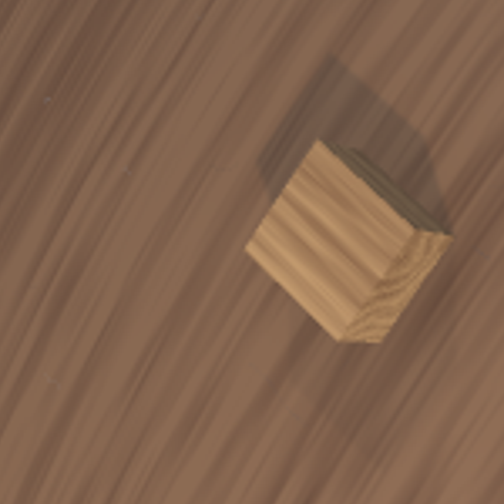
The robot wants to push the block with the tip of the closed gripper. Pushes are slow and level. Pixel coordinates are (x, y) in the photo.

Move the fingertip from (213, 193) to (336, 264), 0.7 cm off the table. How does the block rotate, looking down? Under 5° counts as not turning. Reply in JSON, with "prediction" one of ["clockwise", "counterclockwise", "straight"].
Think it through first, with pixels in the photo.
In the photo, it goes mostly right.
The center of mass is at (348, 242). Projected to the push's height, it's at (353, 243).
The push's line passes below the center of mass.
Pushing right, below the center of mass, turns it counterclockwise.
Answer: {"prediction": "counterclockwise"}
